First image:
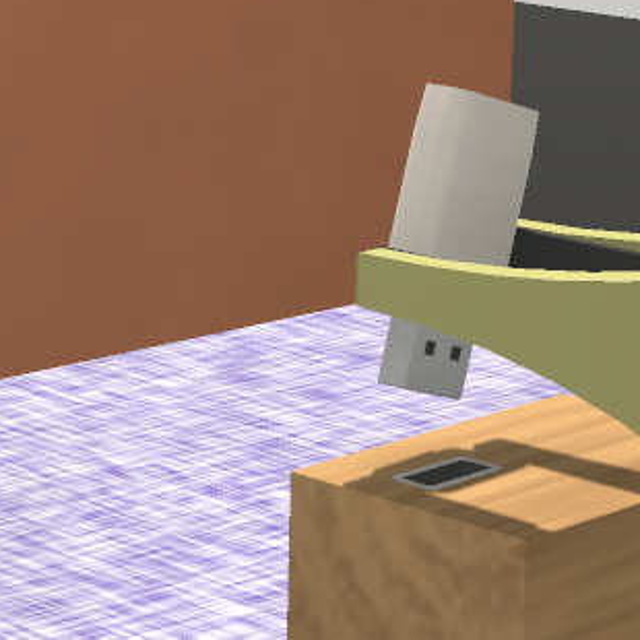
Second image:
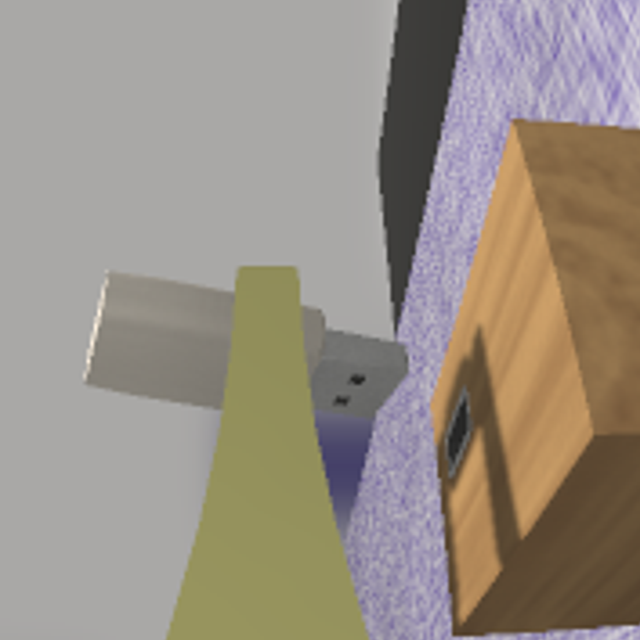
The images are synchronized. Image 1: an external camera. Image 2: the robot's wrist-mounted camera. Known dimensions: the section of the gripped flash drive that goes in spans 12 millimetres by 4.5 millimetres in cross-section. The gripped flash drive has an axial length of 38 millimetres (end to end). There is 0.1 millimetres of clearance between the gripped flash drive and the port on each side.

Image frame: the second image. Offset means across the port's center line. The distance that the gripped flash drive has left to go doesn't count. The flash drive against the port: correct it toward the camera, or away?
toward the camera

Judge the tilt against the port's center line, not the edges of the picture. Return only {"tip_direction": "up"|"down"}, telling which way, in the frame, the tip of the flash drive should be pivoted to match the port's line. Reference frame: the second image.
{"tip_direction": "up"}

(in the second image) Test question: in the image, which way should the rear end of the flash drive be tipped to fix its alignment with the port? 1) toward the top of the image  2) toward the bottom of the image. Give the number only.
2

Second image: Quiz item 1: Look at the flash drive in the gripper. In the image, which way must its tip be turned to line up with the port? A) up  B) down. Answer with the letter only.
A

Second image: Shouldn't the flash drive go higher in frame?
No

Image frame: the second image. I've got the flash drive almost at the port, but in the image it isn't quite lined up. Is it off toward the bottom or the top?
top

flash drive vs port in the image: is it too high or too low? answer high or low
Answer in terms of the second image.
high

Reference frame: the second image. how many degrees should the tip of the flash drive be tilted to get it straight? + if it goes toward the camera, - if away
+14.7°

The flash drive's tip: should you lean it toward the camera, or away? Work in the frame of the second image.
toward
